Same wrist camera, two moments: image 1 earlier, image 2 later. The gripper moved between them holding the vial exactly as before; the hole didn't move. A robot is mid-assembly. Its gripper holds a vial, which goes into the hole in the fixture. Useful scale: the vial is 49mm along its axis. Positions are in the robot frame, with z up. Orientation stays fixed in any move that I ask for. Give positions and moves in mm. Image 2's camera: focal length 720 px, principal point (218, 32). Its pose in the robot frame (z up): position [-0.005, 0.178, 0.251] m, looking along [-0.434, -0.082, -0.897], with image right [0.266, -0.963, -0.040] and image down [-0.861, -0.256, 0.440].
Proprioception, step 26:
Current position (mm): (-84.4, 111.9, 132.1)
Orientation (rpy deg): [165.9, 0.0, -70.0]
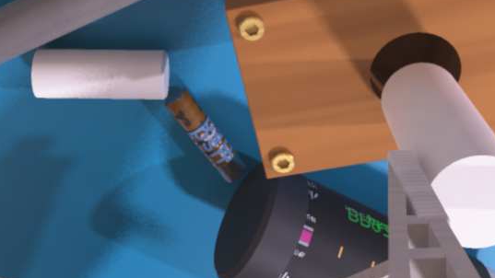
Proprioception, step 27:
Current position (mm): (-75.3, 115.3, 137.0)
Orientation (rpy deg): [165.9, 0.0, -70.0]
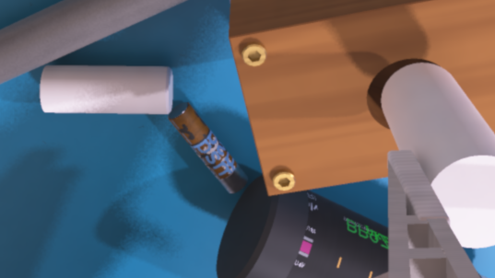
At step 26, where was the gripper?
(-84.4, 111.9, 132.1)
